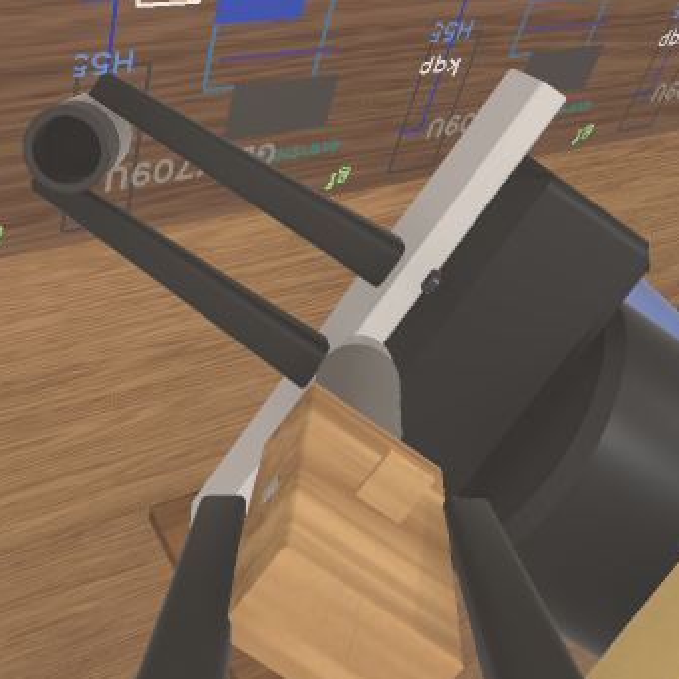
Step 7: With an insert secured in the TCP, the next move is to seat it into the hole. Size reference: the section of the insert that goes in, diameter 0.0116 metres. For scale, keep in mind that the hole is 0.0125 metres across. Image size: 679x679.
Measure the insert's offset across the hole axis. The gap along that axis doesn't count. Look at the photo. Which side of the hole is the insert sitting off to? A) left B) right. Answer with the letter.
B
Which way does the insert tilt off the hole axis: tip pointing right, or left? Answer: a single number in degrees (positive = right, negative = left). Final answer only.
4
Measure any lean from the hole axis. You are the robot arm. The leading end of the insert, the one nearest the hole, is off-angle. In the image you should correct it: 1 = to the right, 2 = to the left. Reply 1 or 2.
2
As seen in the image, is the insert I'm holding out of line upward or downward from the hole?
downward
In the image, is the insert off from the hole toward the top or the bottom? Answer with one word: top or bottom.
bottom
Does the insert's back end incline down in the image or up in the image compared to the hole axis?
down
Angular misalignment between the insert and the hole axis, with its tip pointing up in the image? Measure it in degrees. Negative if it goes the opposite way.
2
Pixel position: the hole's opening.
(66, 150)
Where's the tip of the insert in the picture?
(358, 365)
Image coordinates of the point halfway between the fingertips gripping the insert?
(344, 508)
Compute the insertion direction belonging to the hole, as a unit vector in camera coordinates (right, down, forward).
[-0.02, -0.20, 0.98]
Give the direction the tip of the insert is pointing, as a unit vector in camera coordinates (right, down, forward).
[0.06, -0.23, 0.97]
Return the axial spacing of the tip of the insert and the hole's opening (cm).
2.02
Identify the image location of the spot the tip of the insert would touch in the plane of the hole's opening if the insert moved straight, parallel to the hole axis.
(352, 327)
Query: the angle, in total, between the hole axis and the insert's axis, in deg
5
